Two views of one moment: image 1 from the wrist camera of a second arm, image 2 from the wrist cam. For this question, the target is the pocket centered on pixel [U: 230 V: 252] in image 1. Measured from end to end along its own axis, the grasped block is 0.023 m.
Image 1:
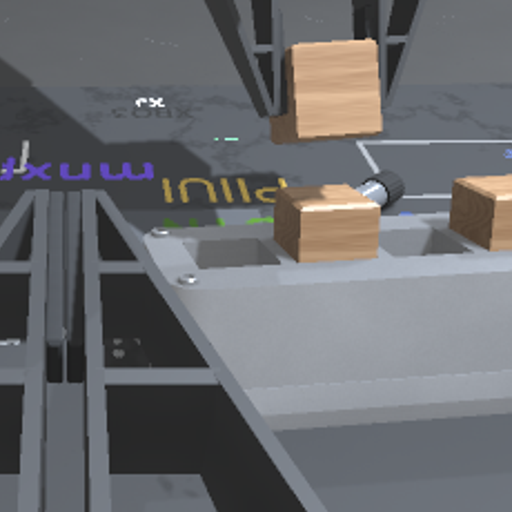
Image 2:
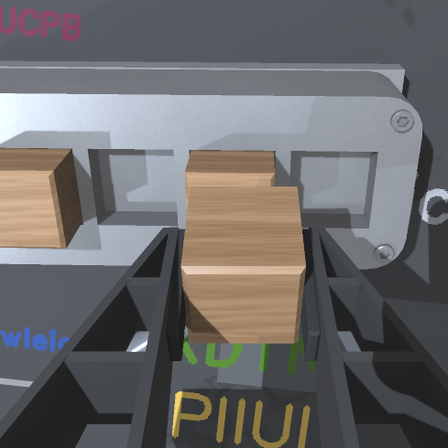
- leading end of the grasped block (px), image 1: [324, 140]
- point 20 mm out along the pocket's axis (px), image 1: [231, 178]
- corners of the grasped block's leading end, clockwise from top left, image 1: [276, 144], [300, 141], [376, 135], [345, 139]
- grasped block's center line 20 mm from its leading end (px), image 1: [319, 59]
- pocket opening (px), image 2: [331, 191]
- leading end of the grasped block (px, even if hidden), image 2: [243, 223]
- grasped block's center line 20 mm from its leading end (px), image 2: [243, 298]
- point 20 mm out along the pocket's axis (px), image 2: [341, 228]
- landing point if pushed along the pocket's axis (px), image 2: [246, 167]
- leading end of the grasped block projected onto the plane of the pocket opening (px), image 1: [318, 255]
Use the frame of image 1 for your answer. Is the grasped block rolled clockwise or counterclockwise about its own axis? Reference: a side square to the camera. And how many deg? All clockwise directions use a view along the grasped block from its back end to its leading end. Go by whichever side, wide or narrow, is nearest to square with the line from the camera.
counterclockwise, 21.1°
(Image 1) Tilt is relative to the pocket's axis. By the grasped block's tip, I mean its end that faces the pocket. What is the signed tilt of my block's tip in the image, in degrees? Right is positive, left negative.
5.7°
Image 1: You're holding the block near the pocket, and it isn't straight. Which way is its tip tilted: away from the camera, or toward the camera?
toward
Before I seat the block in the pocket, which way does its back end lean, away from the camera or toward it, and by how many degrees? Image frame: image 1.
Away from the camera, by 13.1 degrees.
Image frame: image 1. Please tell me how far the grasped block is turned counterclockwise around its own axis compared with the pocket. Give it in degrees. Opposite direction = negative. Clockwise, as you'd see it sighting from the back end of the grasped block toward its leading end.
0.0
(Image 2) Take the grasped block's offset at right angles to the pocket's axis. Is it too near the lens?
Yes
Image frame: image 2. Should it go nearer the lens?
No
